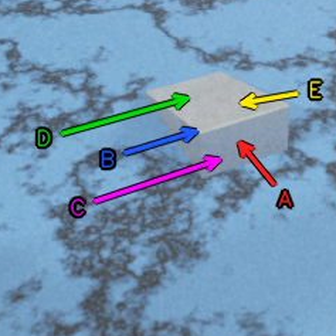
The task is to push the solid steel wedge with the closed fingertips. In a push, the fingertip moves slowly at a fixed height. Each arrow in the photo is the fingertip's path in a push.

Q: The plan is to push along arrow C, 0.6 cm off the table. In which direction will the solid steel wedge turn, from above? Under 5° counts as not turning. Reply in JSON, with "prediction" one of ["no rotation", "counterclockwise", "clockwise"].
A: {"prediction": "counterclockwise"}
